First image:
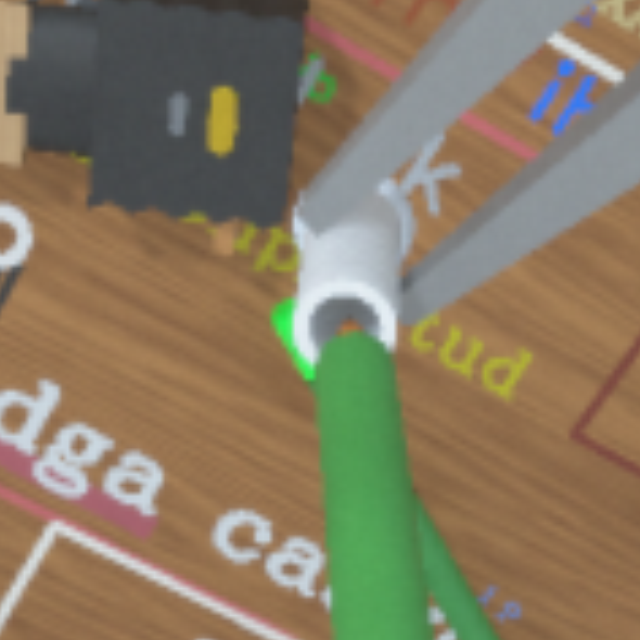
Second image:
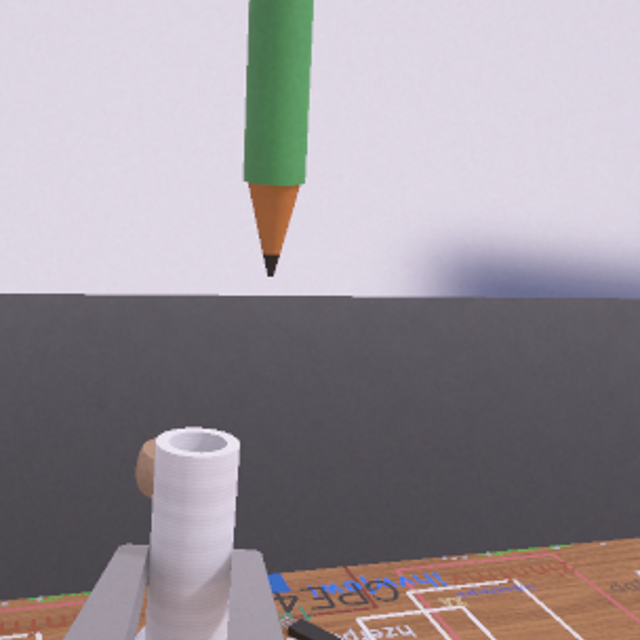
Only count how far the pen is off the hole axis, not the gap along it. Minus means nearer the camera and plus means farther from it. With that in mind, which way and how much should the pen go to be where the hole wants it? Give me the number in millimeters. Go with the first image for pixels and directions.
+11.8 mm
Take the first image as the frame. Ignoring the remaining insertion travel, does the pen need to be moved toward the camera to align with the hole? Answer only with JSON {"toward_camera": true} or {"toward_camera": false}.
{"toward_camera": false}
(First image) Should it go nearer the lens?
No
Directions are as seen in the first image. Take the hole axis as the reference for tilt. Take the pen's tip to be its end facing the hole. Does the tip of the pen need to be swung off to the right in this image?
Yes.
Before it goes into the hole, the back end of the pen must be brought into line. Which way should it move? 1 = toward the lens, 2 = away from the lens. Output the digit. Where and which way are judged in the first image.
2
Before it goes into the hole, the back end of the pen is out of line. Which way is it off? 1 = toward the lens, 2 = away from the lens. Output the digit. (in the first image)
1
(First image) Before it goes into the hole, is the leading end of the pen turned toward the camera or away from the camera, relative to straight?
away
